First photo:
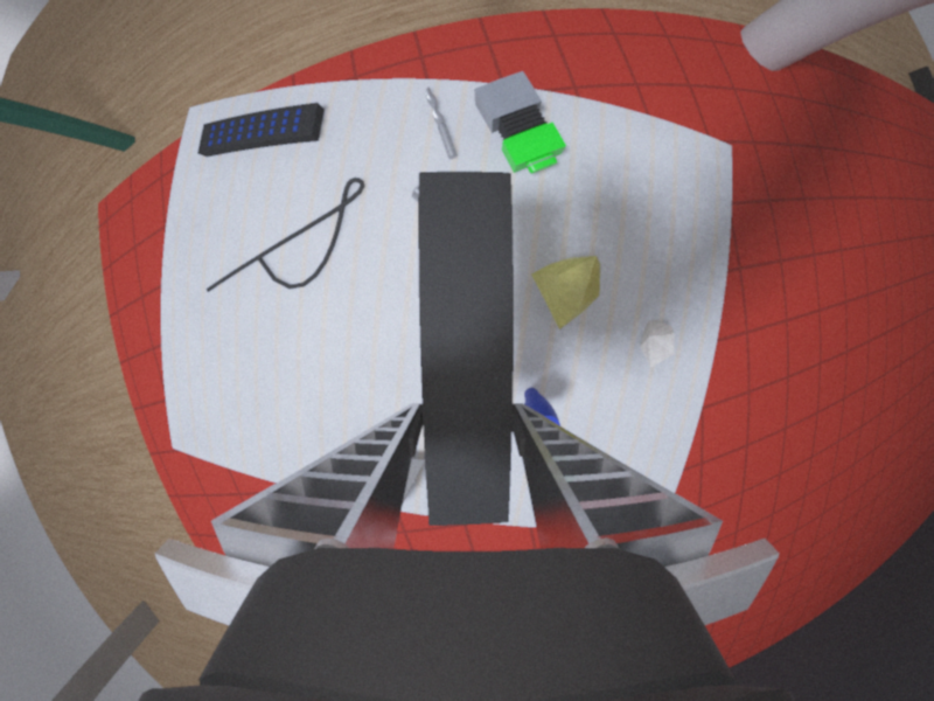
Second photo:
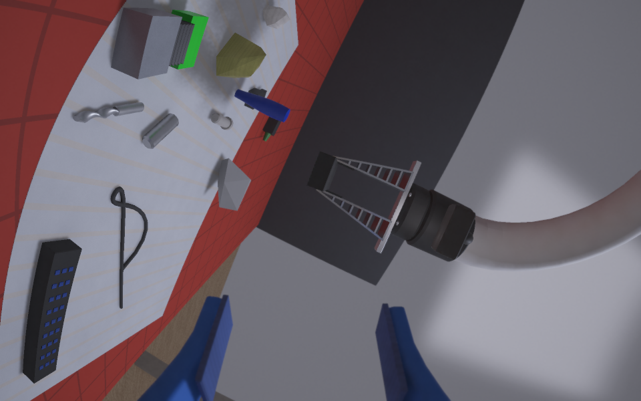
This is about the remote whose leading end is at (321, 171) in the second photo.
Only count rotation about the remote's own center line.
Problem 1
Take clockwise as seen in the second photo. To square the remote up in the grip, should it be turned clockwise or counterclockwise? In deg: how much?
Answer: 3 degrees clockwise
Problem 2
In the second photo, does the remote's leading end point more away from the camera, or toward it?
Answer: Toward
